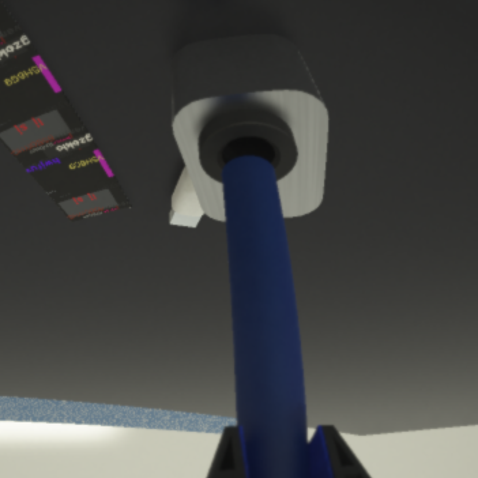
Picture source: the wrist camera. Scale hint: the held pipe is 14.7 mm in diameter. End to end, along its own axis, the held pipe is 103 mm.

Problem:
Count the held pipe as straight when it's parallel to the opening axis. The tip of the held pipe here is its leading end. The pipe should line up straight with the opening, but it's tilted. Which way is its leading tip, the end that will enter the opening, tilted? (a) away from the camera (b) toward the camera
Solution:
a
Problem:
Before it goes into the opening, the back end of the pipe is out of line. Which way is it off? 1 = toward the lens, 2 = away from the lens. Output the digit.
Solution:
1
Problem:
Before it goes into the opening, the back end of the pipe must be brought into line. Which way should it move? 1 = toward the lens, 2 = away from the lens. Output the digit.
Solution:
2
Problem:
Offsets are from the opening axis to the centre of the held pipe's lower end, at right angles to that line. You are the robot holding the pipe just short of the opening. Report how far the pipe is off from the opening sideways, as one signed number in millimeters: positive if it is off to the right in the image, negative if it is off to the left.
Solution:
-1.0 mm
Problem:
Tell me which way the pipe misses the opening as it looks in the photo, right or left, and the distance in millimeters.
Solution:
Left, 1.0 millimeters
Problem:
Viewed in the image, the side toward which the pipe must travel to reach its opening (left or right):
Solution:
Right
